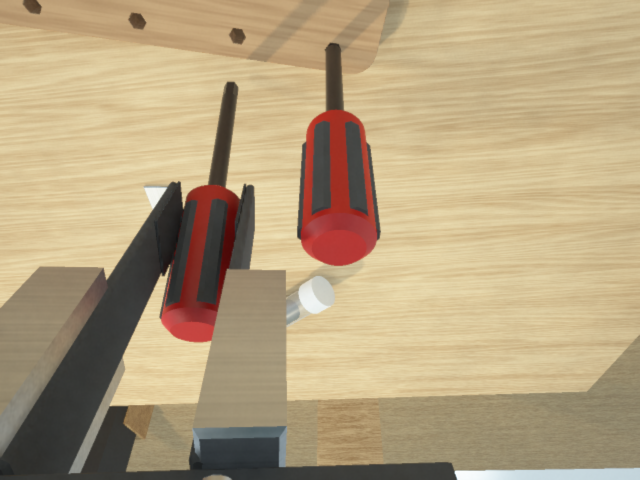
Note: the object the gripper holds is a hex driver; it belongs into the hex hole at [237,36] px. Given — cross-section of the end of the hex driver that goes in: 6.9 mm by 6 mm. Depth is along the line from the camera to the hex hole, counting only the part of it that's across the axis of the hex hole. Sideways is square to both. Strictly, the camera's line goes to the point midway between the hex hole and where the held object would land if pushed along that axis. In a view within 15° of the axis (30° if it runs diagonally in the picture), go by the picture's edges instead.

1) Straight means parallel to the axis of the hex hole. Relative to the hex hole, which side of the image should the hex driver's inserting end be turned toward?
Right
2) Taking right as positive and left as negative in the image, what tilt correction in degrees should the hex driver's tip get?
5°
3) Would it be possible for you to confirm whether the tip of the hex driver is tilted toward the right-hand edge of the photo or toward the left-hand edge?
It is tilted toward the left-hand edge.
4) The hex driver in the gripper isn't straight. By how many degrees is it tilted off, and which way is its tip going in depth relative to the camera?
4°, tip toward the camera
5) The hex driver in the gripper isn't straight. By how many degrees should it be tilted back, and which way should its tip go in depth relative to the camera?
4°, tip away from the camera
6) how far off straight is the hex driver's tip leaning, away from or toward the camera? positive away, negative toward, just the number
-4°
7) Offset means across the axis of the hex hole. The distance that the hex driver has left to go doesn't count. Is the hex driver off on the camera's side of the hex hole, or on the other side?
the other side
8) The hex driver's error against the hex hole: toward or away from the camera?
Away
